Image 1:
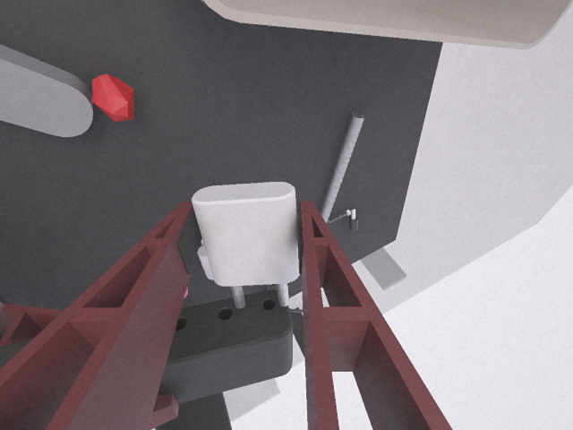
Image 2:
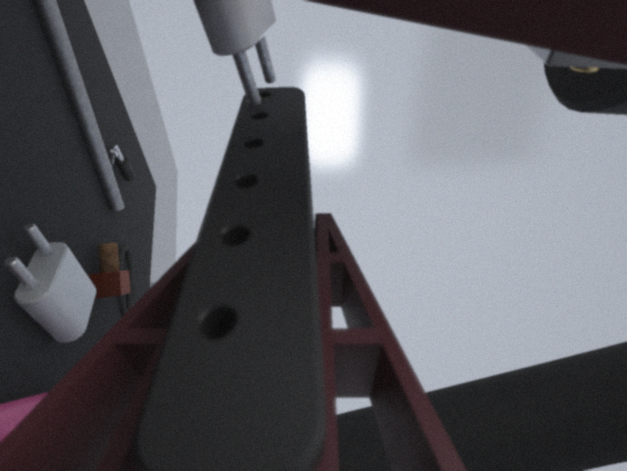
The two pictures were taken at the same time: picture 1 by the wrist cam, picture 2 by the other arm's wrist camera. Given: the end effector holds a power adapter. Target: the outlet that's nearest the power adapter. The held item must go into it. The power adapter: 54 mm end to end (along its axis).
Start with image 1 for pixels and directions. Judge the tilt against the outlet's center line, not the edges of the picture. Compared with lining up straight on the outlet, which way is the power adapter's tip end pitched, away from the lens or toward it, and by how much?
Toward the lens, 9°
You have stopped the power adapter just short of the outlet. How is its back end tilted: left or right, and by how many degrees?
Left, 2°
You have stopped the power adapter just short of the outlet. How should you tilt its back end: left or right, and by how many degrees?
Right, 2°
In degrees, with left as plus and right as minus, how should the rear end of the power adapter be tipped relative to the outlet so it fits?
-2°
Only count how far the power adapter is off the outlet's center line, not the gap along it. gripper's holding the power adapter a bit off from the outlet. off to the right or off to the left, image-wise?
to the right
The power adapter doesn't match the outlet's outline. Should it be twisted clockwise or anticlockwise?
anticlockwise
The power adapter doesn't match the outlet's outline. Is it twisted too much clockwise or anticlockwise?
clockwise
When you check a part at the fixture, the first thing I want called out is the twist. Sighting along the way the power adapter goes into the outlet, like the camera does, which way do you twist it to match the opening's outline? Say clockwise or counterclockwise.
counterclockwise
